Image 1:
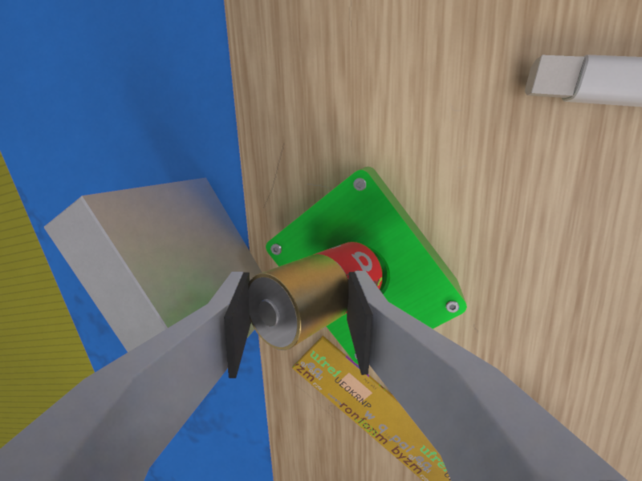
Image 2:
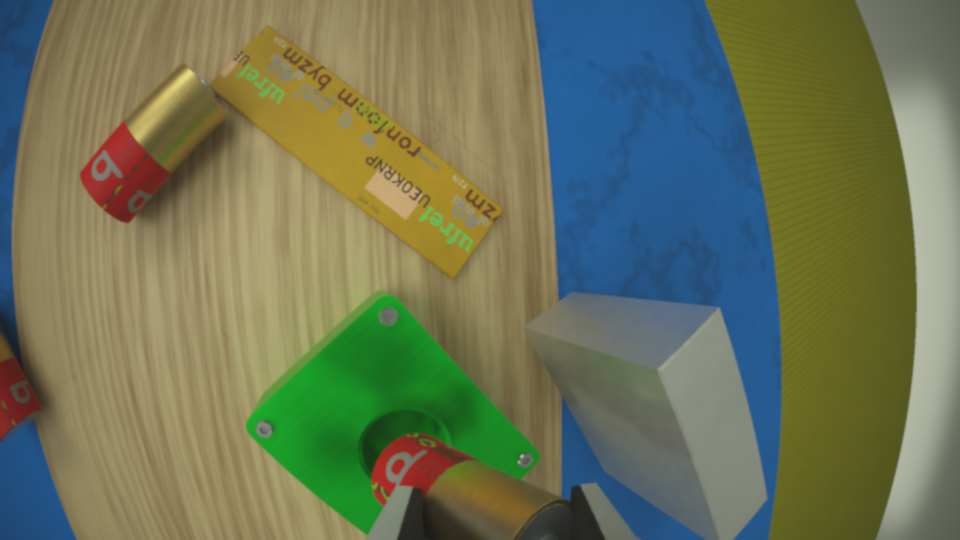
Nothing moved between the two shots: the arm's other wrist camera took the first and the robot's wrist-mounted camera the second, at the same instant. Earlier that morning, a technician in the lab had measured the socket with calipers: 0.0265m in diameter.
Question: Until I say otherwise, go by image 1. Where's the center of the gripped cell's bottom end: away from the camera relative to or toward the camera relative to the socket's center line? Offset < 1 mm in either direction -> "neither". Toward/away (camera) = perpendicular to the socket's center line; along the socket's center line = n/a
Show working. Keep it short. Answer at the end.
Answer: Image 1: tip at (356, 271), socket at (357, 274)
Image 2: tip at (409, 472), socket at (405, 450)
Let g be the gap along the axis, d the offset away from image 1's camera, and s the offset to the right in image 1
s ≈ -1.3 mm
In image 1 it looks -1.3 mm out along the axis: 0.4 g + 0.92 d + 0.01 s = -1.3
In image 2 it looks 6.6 mm out along the axis: 0.44 g - 0.75 d - 0.49 s = 6.6
Solving: g = 6.4 mm, d = -4.2 mm
So: Toward
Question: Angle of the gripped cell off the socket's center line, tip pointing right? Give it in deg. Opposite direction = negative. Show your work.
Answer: Tip at (356, 271)
50 mm back along its center line: (270, 312)
If it were straight, that would be at (330, 331)
The difference has a component of 64.5 px left
At about 3.24 px/mm, that's 64.5 / 3.24 = 19.9 mm
Its tail end leans asin(19.9 / 50) = 23° that way, so its tip points right
So: 23
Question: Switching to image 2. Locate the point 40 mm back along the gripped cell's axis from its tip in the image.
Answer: (508, 533)
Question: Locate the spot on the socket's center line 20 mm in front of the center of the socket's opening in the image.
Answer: (417, 481)
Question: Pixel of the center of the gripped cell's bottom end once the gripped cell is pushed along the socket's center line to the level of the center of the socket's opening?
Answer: (406, 463)
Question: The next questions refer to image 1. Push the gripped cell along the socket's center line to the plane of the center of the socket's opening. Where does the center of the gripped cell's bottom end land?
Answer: (358, 265)
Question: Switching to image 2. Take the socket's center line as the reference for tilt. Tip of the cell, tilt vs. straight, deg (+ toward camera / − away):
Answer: 7°
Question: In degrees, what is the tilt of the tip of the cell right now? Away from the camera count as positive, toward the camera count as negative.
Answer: -7°
